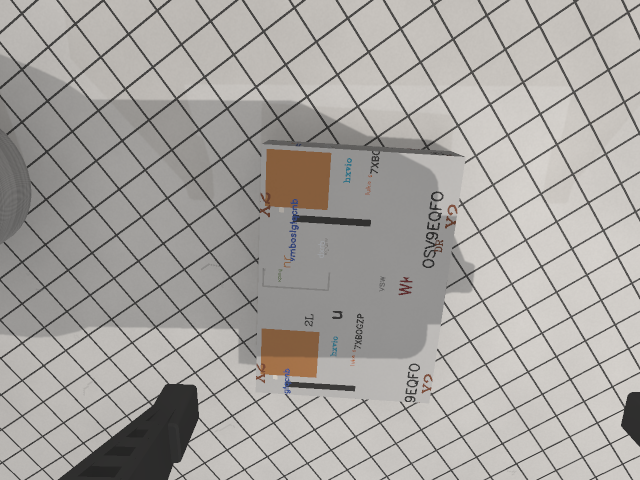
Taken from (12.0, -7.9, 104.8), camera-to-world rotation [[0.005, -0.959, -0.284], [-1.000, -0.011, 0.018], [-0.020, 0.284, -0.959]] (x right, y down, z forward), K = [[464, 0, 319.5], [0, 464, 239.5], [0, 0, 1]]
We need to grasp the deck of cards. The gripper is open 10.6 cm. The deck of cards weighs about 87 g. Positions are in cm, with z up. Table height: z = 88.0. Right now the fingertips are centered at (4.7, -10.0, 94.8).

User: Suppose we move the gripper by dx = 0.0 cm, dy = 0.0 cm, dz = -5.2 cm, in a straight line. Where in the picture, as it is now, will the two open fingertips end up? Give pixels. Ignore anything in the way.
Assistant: (237, 312) and (534, 316)

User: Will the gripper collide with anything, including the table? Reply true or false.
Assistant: false
